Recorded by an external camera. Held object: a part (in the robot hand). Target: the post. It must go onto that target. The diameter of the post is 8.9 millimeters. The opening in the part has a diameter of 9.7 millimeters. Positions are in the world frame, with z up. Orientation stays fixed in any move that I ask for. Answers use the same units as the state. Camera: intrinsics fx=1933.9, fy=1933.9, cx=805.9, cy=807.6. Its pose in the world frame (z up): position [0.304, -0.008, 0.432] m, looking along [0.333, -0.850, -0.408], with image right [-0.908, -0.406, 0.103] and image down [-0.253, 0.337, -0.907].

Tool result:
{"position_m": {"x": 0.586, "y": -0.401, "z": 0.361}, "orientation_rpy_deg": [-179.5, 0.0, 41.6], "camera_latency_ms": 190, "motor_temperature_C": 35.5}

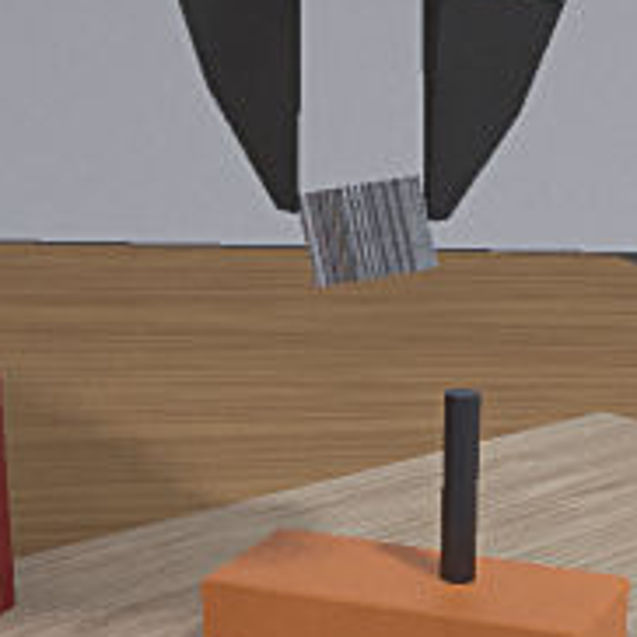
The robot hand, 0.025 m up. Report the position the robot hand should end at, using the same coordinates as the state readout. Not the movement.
{"x": 0.586, "y": -0.401, "z": 0.386}
